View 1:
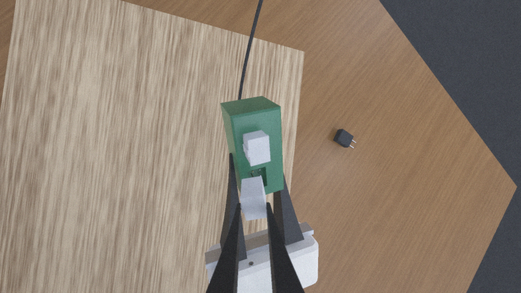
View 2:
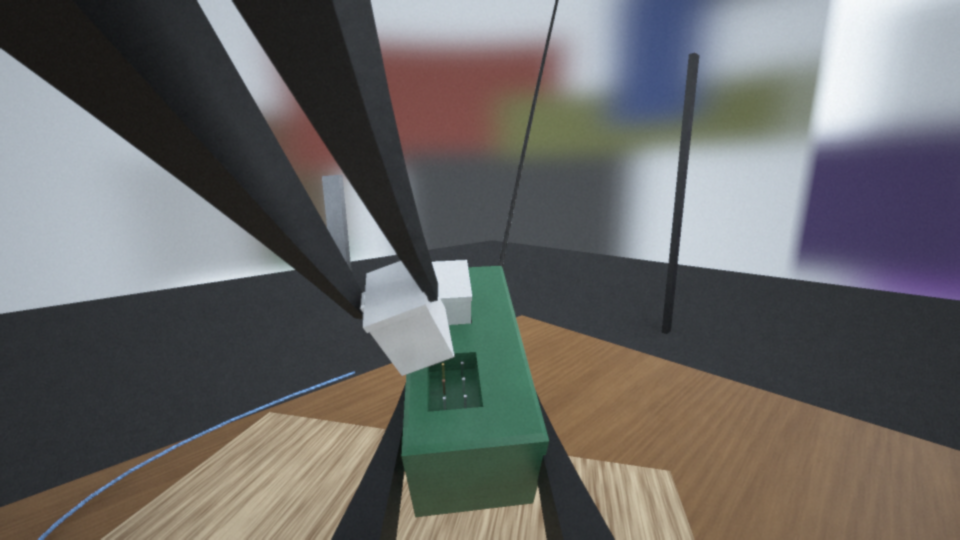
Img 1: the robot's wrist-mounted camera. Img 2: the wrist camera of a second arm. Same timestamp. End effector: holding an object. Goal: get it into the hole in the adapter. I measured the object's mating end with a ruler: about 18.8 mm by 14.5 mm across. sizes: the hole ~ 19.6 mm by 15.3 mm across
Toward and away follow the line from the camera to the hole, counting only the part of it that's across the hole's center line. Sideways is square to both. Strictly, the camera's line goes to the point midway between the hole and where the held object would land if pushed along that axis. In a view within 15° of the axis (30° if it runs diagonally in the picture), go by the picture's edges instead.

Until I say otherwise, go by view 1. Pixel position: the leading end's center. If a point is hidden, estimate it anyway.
(254, 187)

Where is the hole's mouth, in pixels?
(257, 178)

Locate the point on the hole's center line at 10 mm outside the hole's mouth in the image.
(262, 186)

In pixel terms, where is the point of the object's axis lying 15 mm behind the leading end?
(254, 201)

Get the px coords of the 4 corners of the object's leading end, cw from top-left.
(241, 178), (261, 175), (265, 195), (247, 198)

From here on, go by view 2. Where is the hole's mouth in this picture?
(453, 379)

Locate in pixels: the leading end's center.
(425, 340)

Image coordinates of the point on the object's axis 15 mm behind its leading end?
(403, 304)

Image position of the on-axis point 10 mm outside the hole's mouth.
(452, 357)

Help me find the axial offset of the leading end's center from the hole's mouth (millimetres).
13.4

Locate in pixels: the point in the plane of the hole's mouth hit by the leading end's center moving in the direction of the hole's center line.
(428, 370)

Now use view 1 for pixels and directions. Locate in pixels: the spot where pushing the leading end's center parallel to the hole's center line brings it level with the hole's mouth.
(248, 177)

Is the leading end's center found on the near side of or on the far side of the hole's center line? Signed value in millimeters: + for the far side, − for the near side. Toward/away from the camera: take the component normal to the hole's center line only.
-6.0

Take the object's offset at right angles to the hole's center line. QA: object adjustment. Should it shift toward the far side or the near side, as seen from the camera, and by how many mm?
Far side, 6.0 mm

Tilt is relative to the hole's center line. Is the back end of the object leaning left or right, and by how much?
Left, 17.2°

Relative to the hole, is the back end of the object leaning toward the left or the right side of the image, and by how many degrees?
Toward the left side, 17.2 degrees

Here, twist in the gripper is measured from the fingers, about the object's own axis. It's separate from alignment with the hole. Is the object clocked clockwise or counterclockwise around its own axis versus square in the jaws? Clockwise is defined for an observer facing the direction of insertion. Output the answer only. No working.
Counterclockwise

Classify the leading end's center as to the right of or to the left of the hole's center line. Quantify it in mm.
5.8 mm left

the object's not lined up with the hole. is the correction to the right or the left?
to the right

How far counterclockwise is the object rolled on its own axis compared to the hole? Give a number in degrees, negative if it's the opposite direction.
5.2

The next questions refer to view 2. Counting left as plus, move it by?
-7.2 mm

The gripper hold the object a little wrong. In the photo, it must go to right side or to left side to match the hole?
Right side
